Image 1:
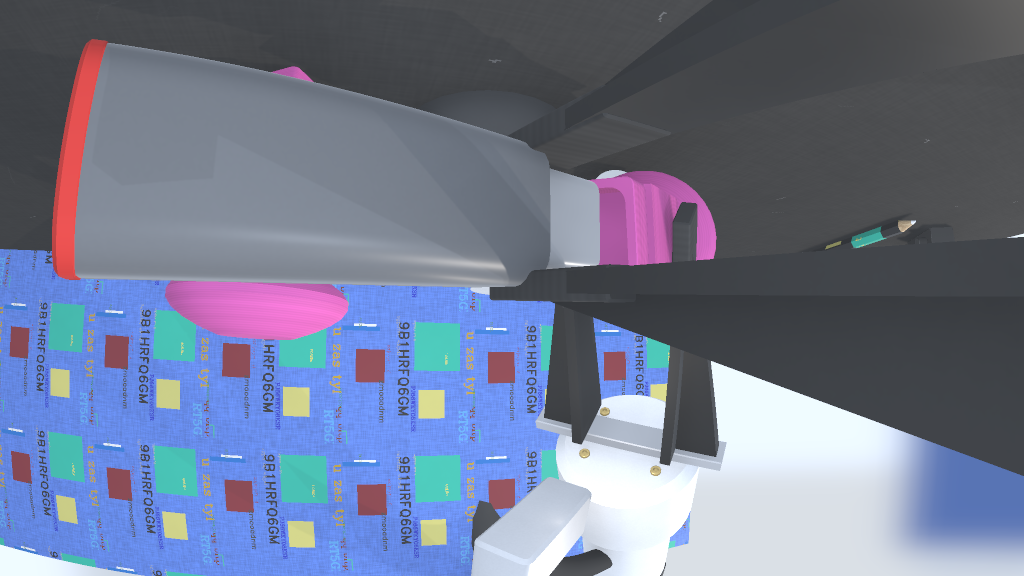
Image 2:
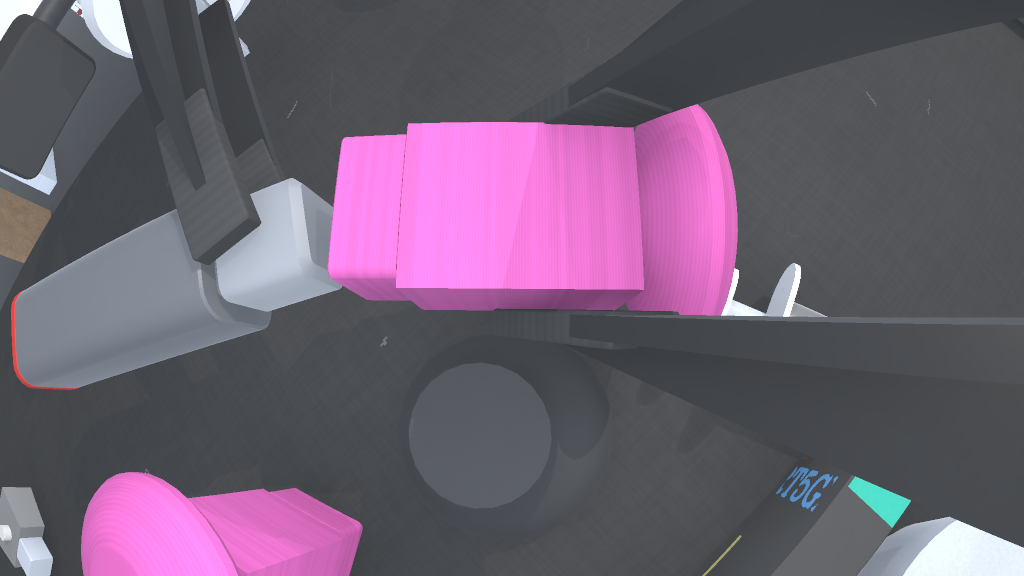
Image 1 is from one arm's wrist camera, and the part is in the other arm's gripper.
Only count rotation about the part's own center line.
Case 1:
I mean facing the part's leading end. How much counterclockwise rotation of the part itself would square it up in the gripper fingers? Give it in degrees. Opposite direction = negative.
-8.6
